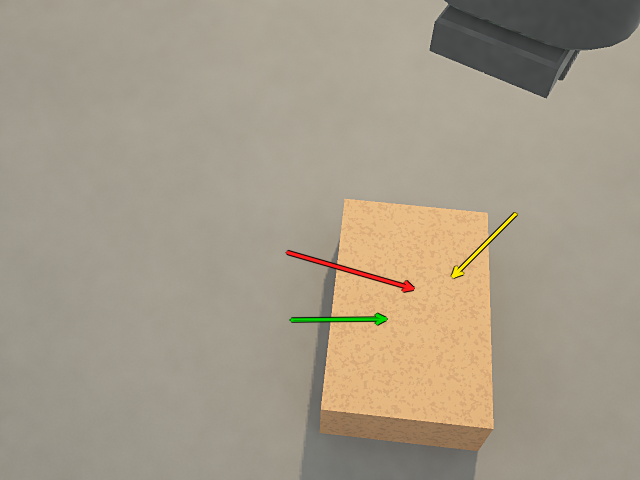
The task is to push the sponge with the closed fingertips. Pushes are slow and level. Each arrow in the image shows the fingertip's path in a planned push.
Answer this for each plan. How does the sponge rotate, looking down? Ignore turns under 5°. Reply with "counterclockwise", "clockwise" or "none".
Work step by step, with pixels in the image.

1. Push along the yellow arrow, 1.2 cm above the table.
Center of mass: (407, 317)
Path: (515, 214) to (453, 276)
Looking along the push, its line passes 0.1 cm left of the center of mass.
The fingertip meets that side 52° from head-on, so it slides along it, and the force ends up right of the center of mass.
That turns it counterclockwise.
Answer: counterclockwise
